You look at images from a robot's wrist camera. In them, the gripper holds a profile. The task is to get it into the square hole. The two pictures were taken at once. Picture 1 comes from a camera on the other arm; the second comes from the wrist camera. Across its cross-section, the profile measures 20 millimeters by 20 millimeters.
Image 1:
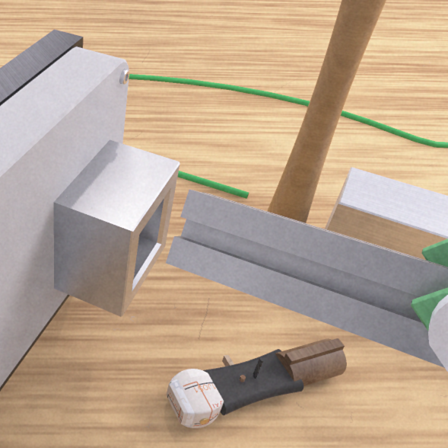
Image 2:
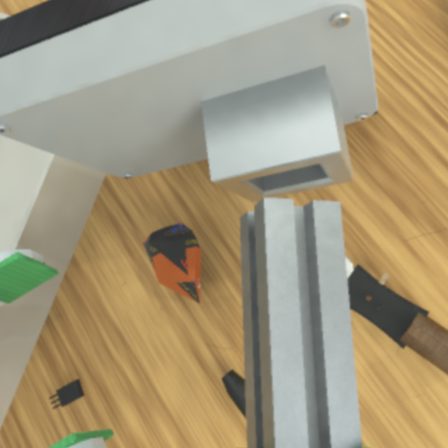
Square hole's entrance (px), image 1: [151, 239]
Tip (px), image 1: [188, 226]
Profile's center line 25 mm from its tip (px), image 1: [279, 257]
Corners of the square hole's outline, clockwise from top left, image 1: [168, 193], [160, 244], [133, 286], [140, 234]
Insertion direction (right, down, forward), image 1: [-0.88, -0.33, 0.33]
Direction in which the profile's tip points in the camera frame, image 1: [-0.84, -0.31, 0.43]
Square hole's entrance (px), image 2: [288, 181]
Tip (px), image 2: [287, 210]
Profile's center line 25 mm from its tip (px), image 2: [293, 308]
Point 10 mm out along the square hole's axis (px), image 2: [294, 215]
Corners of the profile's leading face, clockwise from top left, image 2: [239, 217], [263, 197], [340, 201], [306, 220]
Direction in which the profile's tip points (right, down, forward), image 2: [-0.03, -0.97, 0.25]
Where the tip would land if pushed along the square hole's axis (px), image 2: [281, 174]
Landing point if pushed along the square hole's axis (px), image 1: [155, 215]
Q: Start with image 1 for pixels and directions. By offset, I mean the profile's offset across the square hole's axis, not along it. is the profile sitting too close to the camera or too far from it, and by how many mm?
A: too close to the camera, 6.2 mm
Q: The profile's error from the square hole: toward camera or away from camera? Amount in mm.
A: Toward camera, 6.2 mm.
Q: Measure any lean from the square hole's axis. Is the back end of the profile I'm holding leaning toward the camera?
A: Yes.
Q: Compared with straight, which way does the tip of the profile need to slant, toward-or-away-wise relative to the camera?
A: Toward the camera
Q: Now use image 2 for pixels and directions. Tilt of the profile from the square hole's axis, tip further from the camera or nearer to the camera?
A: Further
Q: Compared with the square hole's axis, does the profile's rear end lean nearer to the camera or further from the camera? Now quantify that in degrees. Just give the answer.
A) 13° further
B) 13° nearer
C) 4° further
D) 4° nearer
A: D
